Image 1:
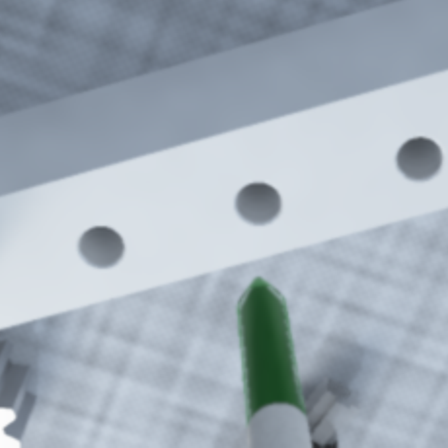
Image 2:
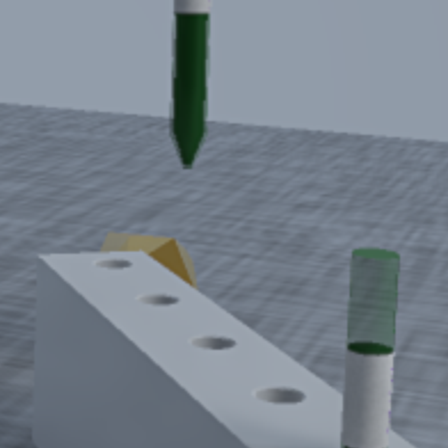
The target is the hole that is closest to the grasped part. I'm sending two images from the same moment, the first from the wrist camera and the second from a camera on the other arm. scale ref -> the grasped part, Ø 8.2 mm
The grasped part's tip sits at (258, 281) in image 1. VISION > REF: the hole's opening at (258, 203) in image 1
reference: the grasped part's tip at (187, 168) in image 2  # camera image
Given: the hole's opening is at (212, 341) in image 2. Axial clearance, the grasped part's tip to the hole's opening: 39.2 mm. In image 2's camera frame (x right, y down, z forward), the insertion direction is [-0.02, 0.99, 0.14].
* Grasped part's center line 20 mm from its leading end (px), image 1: (268, 358)
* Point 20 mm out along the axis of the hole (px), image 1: (255, 255)
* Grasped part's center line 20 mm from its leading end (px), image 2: (190, 78)
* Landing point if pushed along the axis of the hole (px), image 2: (180, 339)
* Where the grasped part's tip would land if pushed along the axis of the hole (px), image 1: (264, 173)

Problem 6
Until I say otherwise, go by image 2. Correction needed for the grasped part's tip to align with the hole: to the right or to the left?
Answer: Right

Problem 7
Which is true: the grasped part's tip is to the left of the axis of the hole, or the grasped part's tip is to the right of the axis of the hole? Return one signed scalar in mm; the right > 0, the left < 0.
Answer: -7.1

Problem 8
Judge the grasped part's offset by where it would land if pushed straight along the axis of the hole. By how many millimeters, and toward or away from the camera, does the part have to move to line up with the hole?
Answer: 0.7 mm toward the camera.

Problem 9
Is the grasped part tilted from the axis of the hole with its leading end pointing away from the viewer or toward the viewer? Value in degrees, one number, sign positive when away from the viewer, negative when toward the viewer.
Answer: -6.1

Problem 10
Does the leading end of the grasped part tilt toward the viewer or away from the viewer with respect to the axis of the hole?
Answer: Toward
